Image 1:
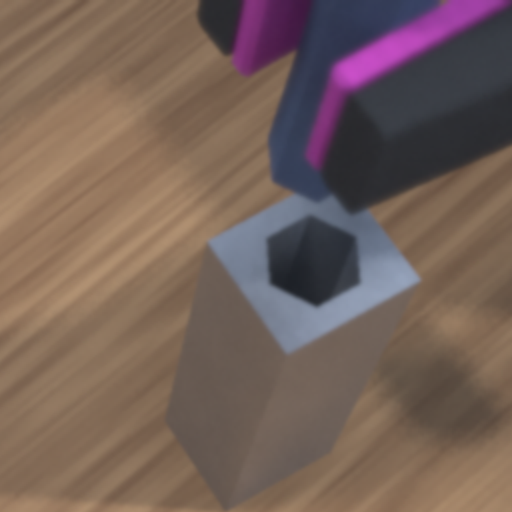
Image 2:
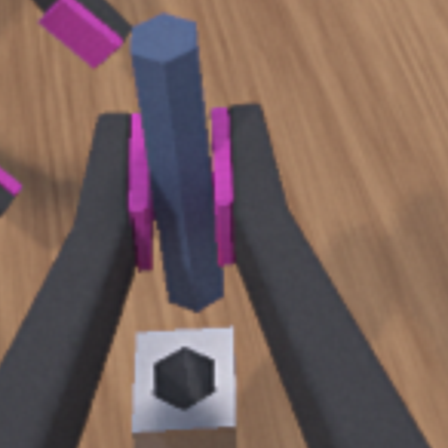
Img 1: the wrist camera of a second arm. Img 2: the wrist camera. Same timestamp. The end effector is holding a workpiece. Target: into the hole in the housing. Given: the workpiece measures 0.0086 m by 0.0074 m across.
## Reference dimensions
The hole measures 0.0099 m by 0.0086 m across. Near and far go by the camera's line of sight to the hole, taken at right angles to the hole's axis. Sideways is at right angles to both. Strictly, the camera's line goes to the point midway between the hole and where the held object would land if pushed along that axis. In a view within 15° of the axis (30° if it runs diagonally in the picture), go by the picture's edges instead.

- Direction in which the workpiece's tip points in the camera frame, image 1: [0.01, 0.30, 0.95]
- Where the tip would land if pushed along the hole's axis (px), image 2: (201, 364)
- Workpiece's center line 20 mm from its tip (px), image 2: (182, 182)
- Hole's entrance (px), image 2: (184, 377)
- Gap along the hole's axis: 16.7 mm
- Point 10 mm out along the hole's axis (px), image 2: (180, 332)
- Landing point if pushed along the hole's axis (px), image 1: (282, 250)
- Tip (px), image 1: (312, 159)
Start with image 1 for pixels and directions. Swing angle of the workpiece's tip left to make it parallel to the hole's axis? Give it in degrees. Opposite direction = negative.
-2
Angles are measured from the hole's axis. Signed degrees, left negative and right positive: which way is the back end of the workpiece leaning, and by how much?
+2°
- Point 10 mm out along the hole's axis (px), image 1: (332, 209)
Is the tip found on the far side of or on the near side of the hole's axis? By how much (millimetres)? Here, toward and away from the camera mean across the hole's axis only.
0.0 mm
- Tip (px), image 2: (196, 286)
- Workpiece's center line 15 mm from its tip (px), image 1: (350, 63)
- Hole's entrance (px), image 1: (313, 260)
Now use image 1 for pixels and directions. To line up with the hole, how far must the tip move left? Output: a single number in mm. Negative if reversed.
-3.1
